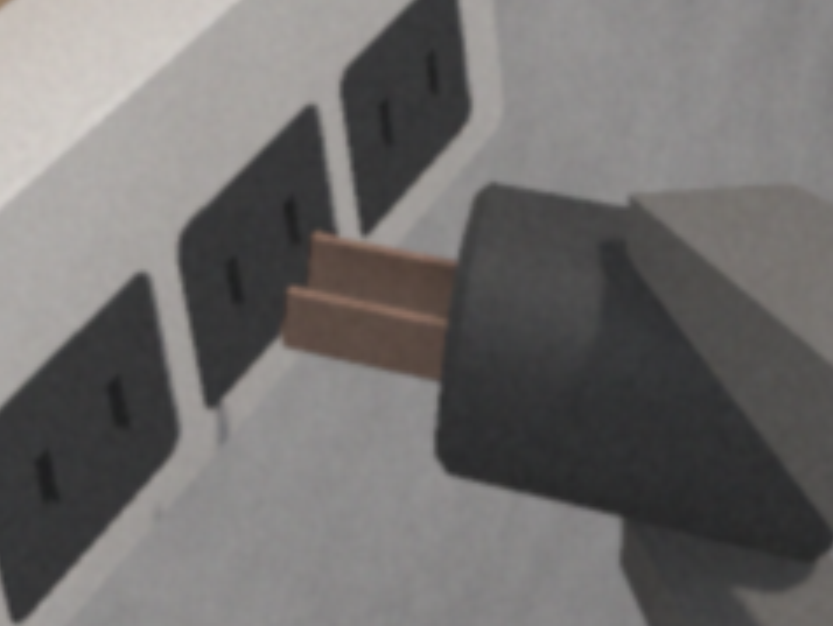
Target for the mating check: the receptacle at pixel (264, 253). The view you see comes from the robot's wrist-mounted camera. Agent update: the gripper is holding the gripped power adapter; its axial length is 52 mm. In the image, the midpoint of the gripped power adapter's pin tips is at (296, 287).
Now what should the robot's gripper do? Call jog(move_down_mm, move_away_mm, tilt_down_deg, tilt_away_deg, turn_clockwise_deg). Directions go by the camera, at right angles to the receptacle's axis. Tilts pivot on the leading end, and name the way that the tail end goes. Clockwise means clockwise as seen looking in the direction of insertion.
jog(-2.6, 14.7, 4, -20, -12)

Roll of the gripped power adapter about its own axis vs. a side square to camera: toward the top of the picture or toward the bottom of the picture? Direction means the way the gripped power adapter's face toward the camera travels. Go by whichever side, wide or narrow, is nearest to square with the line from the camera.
down
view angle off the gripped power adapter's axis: 82°
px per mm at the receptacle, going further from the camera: 4.3

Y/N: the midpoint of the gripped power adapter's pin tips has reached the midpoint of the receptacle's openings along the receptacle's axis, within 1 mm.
no
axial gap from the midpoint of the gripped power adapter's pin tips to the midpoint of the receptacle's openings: 12.7 mm
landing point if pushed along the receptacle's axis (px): (194, 257)
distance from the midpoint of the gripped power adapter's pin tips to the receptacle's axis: 14.9 mm
